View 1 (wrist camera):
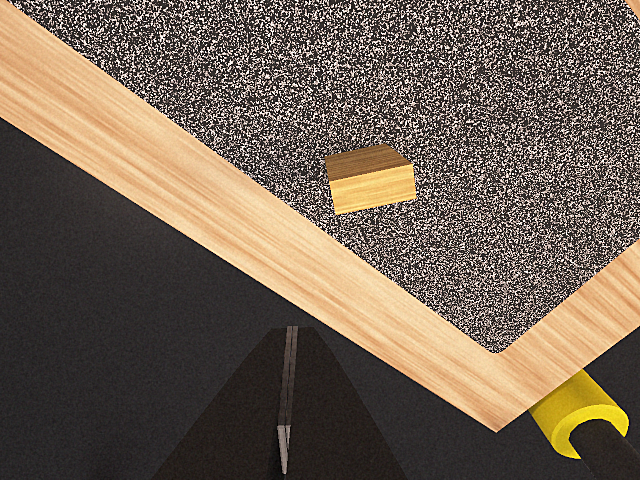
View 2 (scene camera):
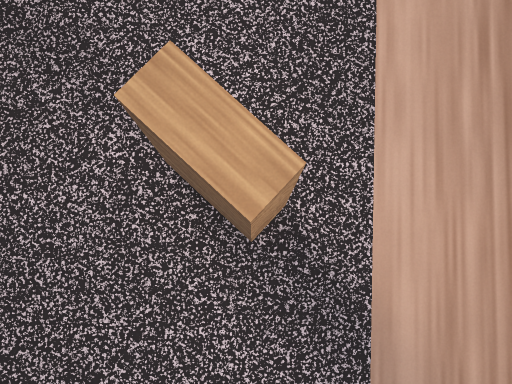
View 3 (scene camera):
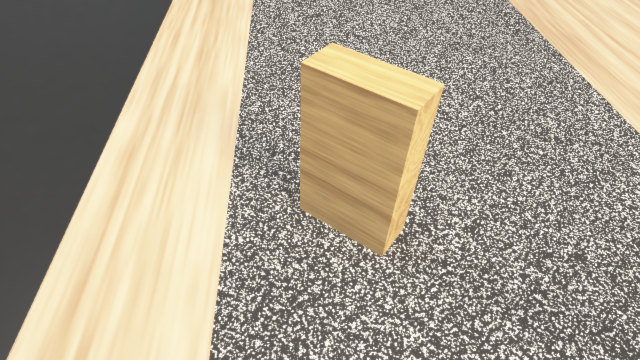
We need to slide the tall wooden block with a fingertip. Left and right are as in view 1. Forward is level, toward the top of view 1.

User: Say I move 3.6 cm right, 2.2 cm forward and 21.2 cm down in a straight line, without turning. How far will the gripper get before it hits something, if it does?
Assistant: About 13.7 cm
